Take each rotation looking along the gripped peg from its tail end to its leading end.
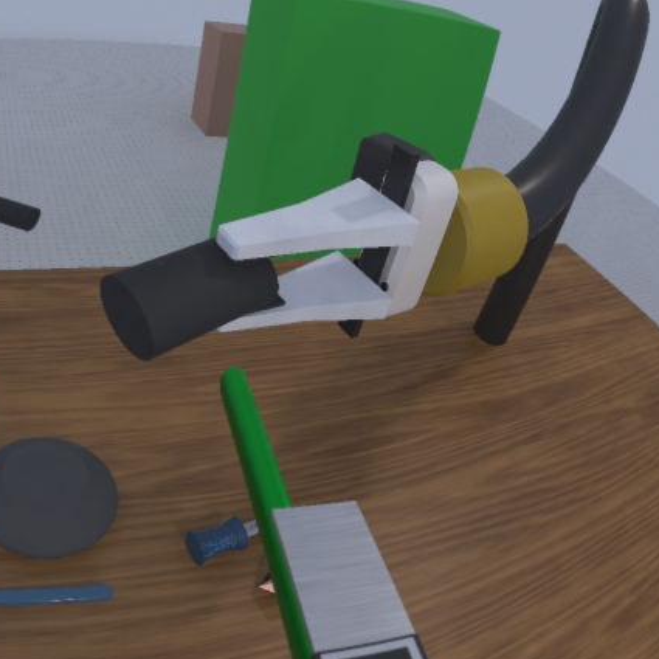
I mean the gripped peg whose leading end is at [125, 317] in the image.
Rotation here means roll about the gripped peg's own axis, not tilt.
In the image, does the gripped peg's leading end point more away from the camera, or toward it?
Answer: toward

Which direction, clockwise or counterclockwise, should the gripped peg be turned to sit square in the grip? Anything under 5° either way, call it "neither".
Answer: clockwise

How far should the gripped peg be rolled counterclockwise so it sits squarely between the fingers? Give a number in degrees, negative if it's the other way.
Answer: -25
